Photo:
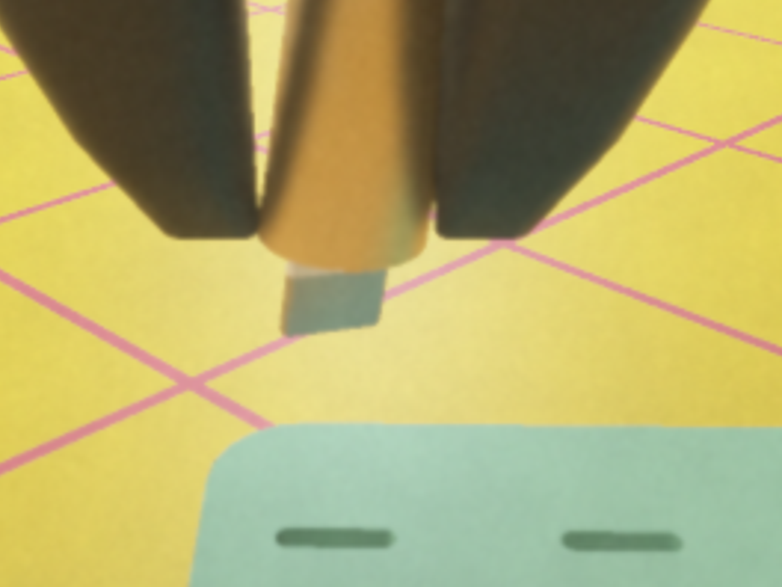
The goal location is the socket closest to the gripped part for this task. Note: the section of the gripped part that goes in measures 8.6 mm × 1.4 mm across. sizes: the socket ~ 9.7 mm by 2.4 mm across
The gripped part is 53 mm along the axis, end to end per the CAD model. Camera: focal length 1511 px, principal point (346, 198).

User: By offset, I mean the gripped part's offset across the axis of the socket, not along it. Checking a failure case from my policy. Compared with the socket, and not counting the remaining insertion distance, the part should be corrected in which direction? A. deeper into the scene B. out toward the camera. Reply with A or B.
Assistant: B

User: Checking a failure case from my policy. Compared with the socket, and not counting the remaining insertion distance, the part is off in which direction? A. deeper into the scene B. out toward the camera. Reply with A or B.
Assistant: A

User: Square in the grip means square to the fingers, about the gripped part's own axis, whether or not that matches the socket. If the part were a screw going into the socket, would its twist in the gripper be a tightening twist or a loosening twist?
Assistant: It would be a loosening twist of 24 degrees.

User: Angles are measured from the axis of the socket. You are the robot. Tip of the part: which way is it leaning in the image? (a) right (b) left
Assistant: b

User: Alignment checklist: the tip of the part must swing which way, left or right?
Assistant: right

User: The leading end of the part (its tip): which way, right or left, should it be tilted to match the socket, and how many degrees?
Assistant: Right, 7°

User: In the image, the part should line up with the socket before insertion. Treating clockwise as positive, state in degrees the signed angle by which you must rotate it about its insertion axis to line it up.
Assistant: +25°

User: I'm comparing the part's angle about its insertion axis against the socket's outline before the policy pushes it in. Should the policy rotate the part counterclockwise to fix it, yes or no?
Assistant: No.

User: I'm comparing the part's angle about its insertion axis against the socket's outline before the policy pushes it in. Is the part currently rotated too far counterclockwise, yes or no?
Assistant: Yes.
